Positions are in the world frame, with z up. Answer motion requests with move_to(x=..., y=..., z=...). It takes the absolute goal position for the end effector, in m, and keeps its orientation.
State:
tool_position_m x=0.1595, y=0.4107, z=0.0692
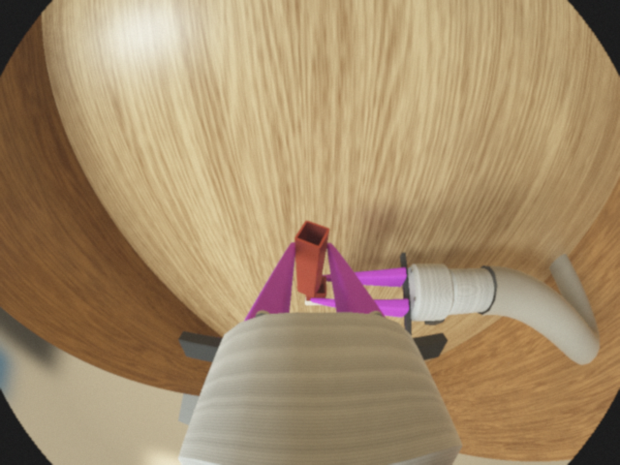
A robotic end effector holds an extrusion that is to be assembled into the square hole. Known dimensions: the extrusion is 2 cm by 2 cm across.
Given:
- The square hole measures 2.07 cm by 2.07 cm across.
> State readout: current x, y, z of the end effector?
x=0.1595, y=0.4107, z=0.0692
